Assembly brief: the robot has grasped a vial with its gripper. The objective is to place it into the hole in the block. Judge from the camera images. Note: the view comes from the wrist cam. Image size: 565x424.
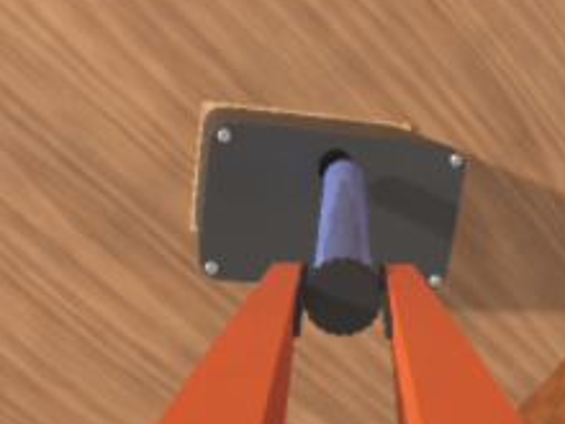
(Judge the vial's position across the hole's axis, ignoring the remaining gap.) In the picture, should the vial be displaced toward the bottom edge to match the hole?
No
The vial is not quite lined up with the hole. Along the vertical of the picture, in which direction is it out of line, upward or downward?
Downward
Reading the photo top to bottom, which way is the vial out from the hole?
Toward the bottom
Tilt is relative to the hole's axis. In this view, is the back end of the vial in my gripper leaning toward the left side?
Yes
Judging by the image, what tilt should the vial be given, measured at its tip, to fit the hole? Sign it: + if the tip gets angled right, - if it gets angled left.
-14°
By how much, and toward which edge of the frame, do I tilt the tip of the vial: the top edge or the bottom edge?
3° toward the bottom edge
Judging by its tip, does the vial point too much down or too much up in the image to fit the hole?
up
